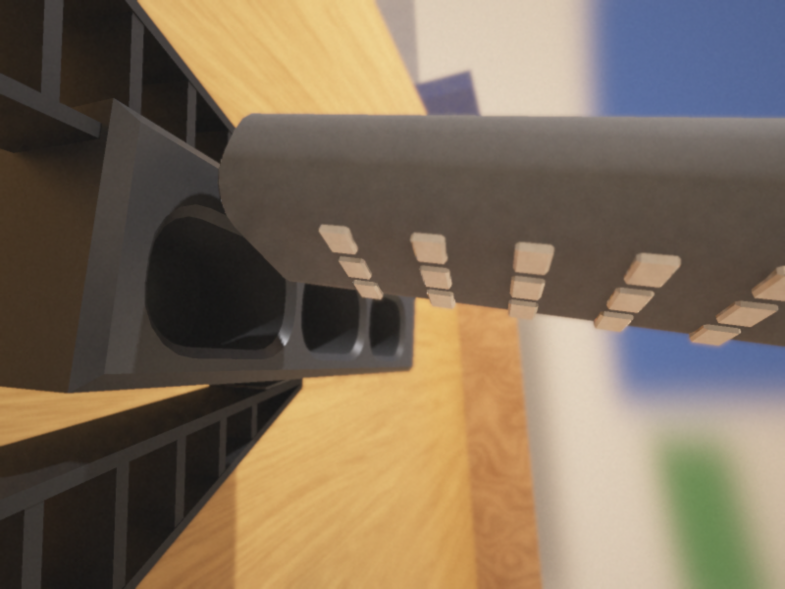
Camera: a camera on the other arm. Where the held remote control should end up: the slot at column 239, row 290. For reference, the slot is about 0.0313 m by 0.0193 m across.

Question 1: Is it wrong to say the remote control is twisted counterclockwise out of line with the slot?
Yes
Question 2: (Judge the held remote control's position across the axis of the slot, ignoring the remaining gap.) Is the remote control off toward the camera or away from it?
away
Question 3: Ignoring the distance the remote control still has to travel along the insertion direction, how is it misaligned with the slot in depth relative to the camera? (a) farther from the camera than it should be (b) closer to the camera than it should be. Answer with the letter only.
a
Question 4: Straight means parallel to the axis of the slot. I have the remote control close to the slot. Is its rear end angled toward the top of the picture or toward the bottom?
Bottom
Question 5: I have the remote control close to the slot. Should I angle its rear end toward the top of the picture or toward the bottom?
Top
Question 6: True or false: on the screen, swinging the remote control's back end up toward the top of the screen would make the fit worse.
False
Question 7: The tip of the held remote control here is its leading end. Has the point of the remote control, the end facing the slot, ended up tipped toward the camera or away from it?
Toward the camera
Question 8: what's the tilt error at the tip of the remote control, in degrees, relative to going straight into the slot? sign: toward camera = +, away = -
+2°
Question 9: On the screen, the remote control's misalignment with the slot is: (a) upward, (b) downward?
(a) upward
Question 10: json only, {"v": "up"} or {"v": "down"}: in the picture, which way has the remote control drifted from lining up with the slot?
{"v": "up"}
